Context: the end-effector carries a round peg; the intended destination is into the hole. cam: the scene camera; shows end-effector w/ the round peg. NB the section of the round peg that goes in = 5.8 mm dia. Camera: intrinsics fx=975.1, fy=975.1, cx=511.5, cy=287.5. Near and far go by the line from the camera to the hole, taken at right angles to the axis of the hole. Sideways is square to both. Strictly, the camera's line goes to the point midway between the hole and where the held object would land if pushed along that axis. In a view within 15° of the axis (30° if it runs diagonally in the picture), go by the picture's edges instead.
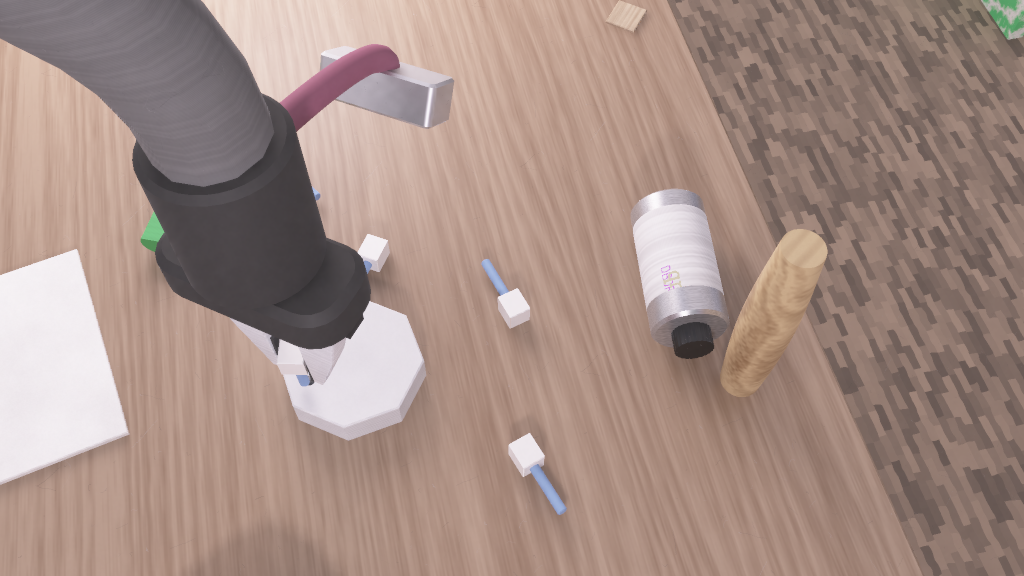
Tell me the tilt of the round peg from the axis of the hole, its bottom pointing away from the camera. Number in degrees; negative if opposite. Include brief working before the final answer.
If it were straight, the round peg would be seen about 27° from end-on
It's seen about 22° from end-on
Its rear end leans 27 - 22 = 5° toward the camera, so its bottom points away from the camera
Final answer: 5
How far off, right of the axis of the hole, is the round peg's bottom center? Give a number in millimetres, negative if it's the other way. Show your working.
Bottom at [304, 382], hole at [309, 380]
Gap along the axis ≈ 3.1 mm
Pushed straight in, it lands at [305, 384]
Its miss has a component of 5.2 px left
Scale that way ≈ 1.83 px/mm
Offset = 5.2 / 1.83 = 2.8 mm
Final answer: -2.8
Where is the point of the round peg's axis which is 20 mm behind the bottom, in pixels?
[299, 369]
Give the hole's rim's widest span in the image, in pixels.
11
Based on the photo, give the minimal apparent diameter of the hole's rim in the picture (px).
10
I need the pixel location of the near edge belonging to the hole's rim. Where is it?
[311, 385]
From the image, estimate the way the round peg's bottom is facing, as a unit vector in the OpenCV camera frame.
[-0.04, 0.43, 0.90]
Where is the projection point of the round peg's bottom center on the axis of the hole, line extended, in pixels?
[308, 378]
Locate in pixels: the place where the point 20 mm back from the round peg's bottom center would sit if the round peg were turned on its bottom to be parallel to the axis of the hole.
[298, 366]
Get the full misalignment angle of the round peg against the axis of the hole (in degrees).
5
